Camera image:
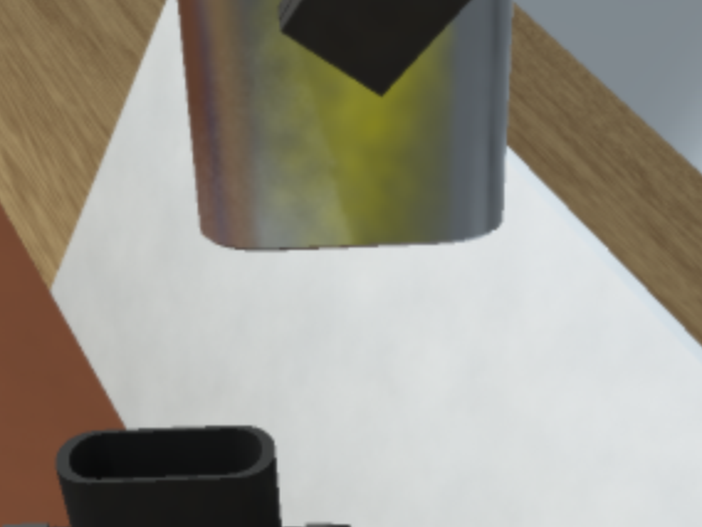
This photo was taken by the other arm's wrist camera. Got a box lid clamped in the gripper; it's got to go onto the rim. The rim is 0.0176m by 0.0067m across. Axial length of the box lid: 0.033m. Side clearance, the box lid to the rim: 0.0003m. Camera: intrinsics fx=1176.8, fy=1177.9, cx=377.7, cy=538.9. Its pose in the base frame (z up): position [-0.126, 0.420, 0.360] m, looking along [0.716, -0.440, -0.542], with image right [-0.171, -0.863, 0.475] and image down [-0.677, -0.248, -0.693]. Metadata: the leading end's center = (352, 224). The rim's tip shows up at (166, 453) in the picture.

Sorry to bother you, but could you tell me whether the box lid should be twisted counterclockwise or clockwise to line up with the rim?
Clockwise
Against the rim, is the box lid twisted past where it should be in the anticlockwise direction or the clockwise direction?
anticlockwise
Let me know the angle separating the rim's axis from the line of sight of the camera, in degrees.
52
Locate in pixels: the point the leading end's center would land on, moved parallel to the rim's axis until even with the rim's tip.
(356, 442)
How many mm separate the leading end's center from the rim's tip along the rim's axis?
19.5 mm
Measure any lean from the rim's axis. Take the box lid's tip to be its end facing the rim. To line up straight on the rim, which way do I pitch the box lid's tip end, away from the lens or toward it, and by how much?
Away from the lens, 10°
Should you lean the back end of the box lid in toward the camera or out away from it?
toward
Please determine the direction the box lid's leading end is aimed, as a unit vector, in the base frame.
[-0.18, -0.46, -0.87]
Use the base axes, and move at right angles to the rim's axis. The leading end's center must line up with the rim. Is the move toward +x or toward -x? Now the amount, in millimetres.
1.3 mm +x
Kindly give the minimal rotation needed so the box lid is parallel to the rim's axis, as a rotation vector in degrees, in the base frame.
[-1, -9, 5]
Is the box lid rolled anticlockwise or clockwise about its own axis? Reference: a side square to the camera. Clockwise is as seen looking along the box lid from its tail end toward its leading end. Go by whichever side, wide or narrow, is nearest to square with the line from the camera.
Anticlockwise
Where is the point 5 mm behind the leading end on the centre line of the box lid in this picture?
(350, 151)
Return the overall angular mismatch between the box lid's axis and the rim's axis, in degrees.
10
